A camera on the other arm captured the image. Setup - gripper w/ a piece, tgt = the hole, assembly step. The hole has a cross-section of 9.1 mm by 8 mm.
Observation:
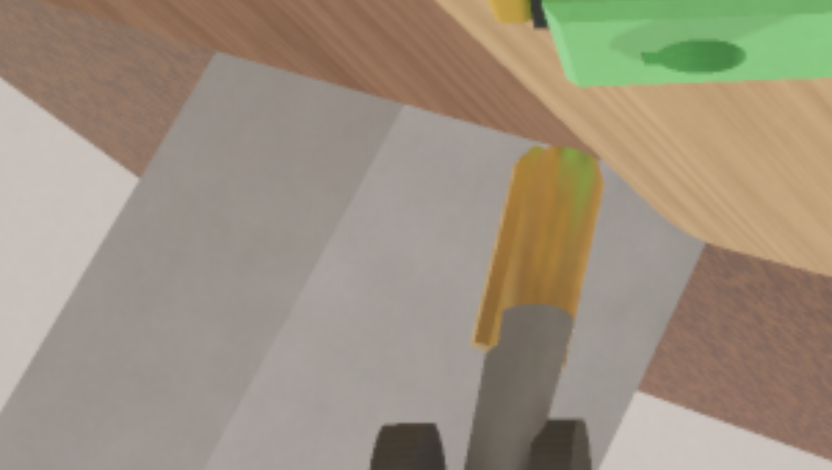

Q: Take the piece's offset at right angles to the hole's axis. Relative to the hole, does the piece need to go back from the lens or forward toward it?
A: Forward toward the lens, 4.9 mm.
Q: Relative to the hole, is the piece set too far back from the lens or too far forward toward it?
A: Too far back from the lens, 4.9 mm.
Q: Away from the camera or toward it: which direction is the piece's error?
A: Away from the camera.
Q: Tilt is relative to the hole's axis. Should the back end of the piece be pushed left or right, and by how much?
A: Right, 12°
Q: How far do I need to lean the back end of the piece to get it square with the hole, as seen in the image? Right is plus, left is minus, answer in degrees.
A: 12°
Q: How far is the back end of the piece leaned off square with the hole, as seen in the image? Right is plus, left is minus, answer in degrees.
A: -12°
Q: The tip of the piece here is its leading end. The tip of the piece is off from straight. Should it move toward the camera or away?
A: toward
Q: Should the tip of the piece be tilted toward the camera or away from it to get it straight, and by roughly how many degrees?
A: Toward the camera, 2°
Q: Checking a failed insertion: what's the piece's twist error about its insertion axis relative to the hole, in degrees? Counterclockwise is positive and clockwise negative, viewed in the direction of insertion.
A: -23°
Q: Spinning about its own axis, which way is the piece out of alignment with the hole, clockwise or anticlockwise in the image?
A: It's out clockwise.
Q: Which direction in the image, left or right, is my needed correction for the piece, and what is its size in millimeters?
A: Right, 11.5 mm
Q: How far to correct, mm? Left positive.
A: -11.5 mm
